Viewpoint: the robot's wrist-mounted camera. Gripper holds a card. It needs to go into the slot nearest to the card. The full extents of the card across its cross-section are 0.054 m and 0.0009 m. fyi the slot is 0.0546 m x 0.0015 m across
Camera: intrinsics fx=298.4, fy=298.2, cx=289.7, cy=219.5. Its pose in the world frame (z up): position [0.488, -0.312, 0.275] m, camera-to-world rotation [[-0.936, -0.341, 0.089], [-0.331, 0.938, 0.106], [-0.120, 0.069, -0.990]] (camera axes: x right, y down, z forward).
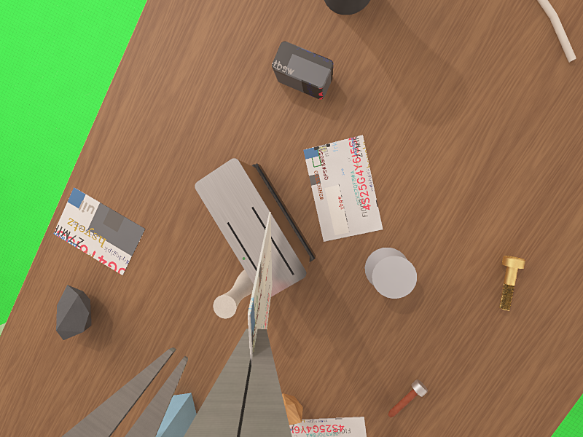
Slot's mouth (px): (272, 240)
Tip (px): (270, 251)
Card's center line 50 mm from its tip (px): (262, 305)
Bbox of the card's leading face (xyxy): [269, 213, 272, 284]
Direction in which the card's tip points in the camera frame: [0.02, -0.42, 0.91]
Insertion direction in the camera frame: [0.12, -0.07, 0.99]

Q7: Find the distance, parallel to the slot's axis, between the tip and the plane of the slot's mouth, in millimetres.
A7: Can't tell exactly from nearly end-on: about 14 to 35 mm. A side view would settle it.
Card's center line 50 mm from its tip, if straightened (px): (250, 269)
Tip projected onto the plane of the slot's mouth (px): (275, 246)

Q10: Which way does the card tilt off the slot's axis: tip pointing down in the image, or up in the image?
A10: Up

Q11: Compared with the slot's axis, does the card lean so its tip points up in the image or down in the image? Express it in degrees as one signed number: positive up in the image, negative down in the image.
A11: 21

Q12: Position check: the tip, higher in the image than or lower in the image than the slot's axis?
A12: Lower

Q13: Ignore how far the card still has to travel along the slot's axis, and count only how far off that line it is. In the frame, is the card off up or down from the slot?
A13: down

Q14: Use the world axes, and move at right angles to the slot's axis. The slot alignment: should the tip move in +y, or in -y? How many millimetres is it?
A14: -y, 3.2 mm

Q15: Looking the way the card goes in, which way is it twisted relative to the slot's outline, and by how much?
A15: Clockwise, 34°

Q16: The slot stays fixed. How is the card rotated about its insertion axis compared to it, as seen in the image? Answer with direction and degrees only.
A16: clockwise 34 degrees

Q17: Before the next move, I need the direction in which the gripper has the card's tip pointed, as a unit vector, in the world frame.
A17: [0.21, -0.30, -0.93]

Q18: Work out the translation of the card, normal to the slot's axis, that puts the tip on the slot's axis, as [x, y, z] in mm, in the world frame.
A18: [3.0, -3.2, 0.0]

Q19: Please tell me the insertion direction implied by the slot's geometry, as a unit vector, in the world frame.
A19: [0.00, 0.00, -1.00]
